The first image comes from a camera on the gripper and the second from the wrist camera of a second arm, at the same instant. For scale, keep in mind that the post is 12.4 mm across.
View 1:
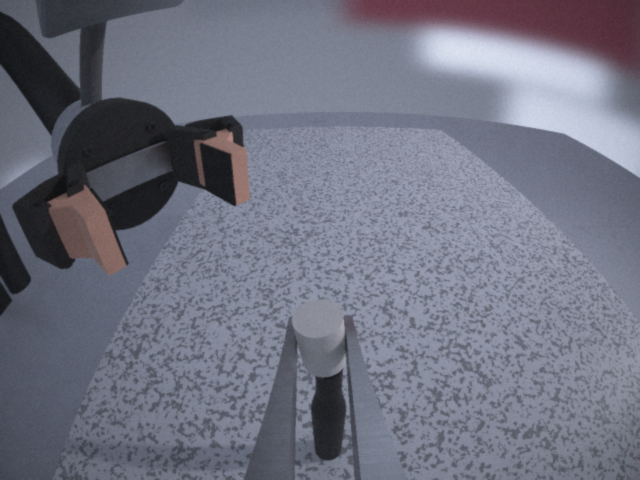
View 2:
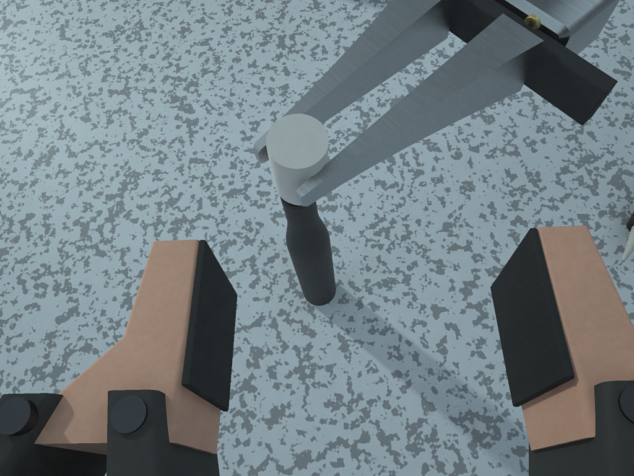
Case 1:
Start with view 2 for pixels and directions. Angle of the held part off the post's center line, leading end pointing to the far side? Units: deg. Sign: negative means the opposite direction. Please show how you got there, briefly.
Leading end at (301, 181)
20 mm back along its center line: (298, 151)
If it were straight, that would be at (294, 147)
The difference has a component of 4.3 px to the near side
At about 2.83 px/mm, that's 4.3 / 2.83 = 1.5 mm
Its top leans asin(1.5 / 20) = 4° that way, so its leading end points to the far side
Answer: +4
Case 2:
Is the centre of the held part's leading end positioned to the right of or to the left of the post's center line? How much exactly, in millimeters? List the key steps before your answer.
Leading end at (301, 181), post at (297, 193)
Gap along the axis ≈ 9.2 mm
Pushed straight on, it lands at (304, 194)
Its miss has a component of 6.4 px right
Scale that way ≈ 2.82 px/mm
Offset = 6.4 / 2.82 = 2.3 mm
Answer: 2.3 mm right
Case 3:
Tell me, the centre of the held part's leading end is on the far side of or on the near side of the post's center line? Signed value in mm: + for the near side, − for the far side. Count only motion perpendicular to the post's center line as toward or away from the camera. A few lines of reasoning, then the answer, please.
View 2: leading end at (301, 181), post at (297, 193)
View 1: leading end at (324, 359), post at (328, 367)
Let g be the gap along the axis, d the offset away from view 2's camera, and s the offset to the right in view 2
s ≈ 2.3 mm
In view 2 it looks 3.7 mm out along the axis: 0.49 g + 0.87 d - 0.01 s = 3.7
In view 1 it looks 3.6 mm out along the axis: 0.54 g - 0.38 d - 0.75 s = 3.6
Solving: g = 9.2 mm, d = -0.9 mm
Answer: +0.9
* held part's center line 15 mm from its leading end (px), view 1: (320, 336)
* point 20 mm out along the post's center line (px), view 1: (329, 340)
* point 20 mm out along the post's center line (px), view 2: (290, 163)
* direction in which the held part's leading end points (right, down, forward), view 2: [0.01, 0.33, 0.94]
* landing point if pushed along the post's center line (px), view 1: (324, 370)
